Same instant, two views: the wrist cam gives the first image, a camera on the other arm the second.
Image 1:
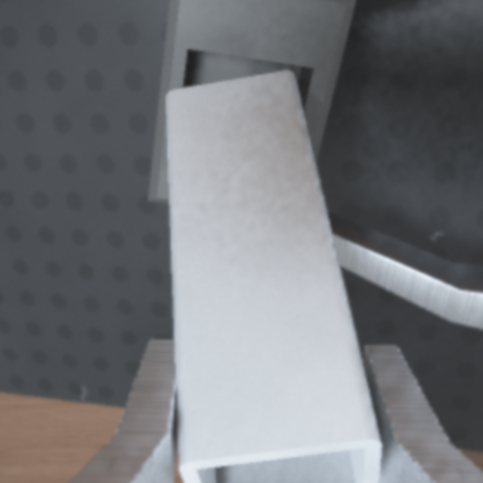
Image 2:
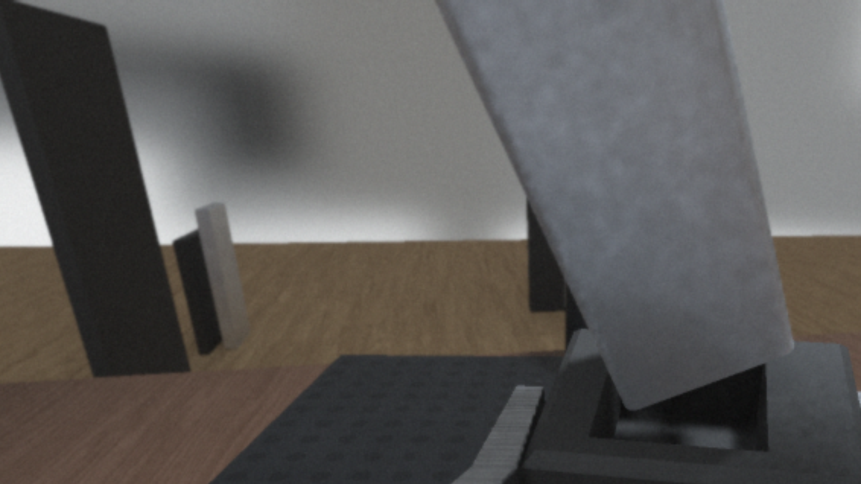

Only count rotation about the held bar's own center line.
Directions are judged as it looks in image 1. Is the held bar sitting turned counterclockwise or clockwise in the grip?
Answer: counterclockwise
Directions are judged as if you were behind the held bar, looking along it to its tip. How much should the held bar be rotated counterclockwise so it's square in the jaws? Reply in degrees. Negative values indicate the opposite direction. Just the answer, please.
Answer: -9
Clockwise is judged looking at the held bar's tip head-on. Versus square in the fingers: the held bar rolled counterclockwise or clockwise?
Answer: clockwise
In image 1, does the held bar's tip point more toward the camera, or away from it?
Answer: away
